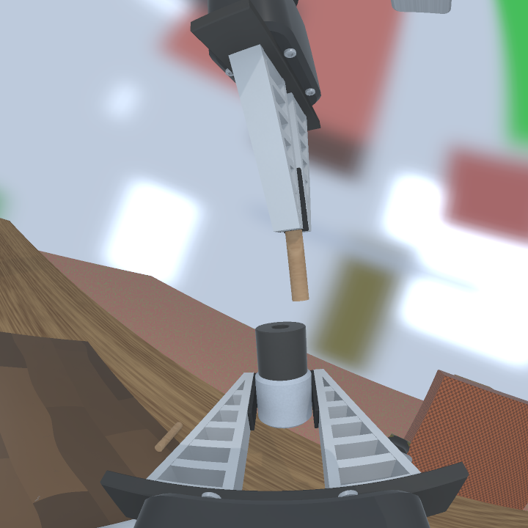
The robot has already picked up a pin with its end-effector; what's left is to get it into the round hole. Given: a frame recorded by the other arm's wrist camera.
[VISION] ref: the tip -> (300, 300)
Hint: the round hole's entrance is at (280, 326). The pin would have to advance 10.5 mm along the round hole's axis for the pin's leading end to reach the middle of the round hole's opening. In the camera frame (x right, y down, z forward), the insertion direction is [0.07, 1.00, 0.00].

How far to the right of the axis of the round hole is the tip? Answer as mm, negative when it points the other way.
9
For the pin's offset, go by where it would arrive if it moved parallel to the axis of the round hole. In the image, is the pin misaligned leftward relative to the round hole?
No
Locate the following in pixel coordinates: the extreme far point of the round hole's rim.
(280, 324)
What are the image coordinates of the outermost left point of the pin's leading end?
(292, 300)
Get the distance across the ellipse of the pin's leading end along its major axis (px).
17 px
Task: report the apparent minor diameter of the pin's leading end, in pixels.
2 px
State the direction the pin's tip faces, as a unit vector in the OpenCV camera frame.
[0.10, 0.99, 0.00]
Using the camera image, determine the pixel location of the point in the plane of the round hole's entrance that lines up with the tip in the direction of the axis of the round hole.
(301, 325)
